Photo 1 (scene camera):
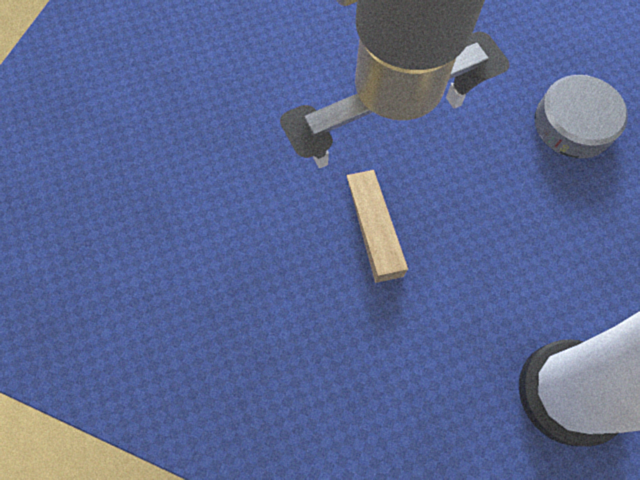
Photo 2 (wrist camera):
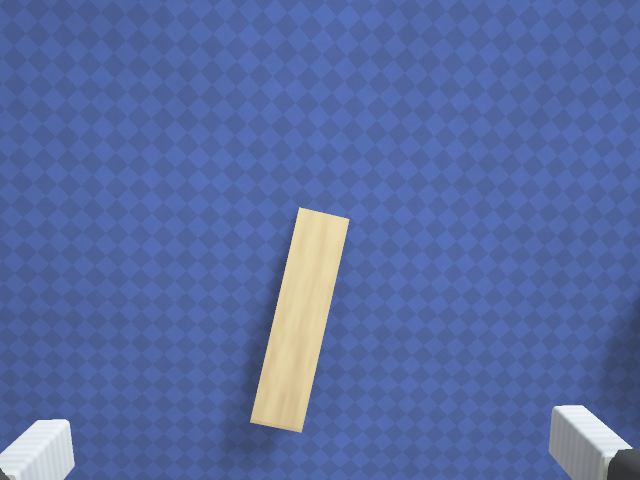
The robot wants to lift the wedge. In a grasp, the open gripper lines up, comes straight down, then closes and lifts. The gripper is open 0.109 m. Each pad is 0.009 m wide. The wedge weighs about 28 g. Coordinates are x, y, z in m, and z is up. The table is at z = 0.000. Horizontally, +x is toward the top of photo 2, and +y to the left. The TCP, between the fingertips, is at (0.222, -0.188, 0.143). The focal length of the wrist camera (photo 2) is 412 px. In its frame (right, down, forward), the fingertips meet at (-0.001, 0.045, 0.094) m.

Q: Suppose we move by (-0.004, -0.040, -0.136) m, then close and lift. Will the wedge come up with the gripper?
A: No

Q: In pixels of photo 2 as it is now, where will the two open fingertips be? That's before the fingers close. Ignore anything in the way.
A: (286, 290) and (480, 286)

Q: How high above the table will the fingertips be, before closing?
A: 0.007 m

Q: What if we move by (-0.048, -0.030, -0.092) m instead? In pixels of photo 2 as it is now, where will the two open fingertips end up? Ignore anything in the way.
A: (260, 408) and (491, 402)

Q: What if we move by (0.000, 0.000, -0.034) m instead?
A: (136, 371) and (486, 362)

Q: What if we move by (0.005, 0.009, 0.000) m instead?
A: (31, 424) and (513, 411)

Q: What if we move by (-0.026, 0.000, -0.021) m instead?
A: (123, 479) and (500, 467)

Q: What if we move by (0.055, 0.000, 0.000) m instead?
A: (47, 199) and (572, 191)
